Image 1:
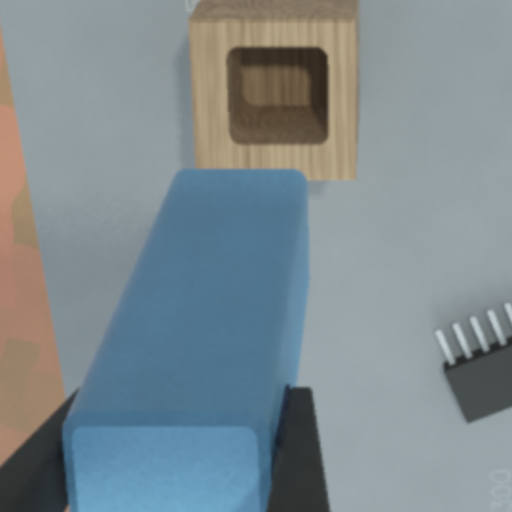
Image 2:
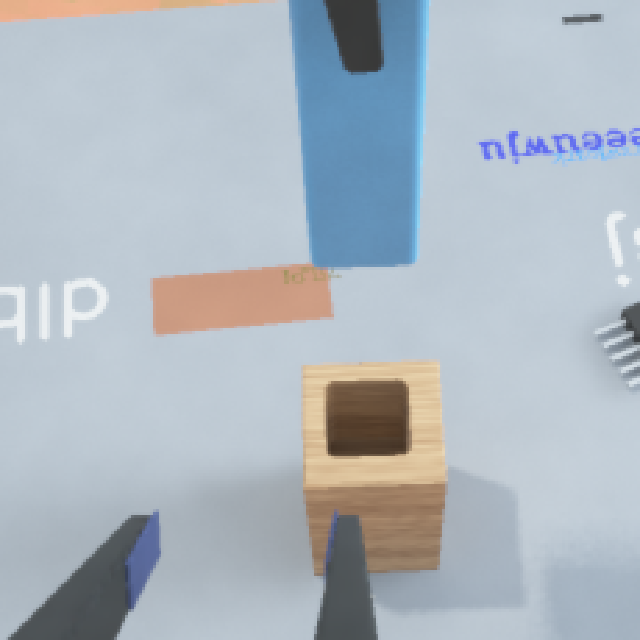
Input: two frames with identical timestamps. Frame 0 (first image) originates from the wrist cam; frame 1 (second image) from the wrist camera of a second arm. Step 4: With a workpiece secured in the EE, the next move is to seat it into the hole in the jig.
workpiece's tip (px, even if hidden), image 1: (242, 229)
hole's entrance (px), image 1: (278, 96)
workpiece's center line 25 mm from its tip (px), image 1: (226, 289)
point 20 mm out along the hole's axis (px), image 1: (271, 121)
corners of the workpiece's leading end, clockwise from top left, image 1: (180, 173), (300, 173), (302, 284), (186, 284)
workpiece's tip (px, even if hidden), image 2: (362, 226)
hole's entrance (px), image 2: (367, 417)
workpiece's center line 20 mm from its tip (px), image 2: (361, 163)
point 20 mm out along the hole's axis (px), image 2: (366, 380)
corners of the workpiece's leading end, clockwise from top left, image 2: (314, 189), (407, 186), (412, 264), (316, 267)
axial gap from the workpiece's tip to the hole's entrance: 84.2 mm
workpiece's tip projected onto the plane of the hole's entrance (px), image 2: (367, 417)
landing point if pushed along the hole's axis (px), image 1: (278, 96)

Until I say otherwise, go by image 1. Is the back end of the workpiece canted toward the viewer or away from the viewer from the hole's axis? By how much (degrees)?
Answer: 0°
